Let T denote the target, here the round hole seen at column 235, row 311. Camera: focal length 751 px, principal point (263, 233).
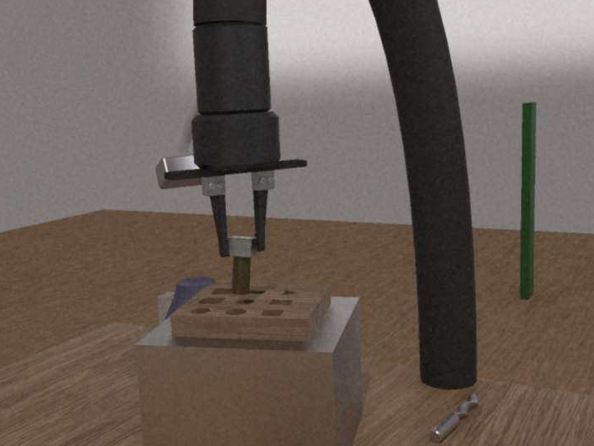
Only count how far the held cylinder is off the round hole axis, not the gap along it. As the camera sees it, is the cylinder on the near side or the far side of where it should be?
the far side
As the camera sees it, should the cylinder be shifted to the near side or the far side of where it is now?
the near side
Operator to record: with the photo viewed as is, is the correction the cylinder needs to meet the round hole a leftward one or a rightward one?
Leftward
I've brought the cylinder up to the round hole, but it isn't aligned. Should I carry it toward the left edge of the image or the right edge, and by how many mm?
The left edge, 5 mm
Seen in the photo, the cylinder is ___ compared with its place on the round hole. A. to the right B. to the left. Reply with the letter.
A
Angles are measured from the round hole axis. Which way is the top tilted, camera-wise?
Away from the camera.
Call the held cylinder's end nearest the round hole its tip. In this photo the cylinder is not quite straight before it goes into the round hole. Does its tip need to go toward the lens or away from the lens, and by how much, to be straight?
Away from the lens, 6°
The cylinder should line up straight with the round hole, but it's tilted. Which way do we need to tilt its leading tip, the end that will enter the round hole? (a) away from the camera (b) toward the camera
a
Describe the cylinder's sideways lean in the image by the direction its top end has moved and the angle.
Right, 6°
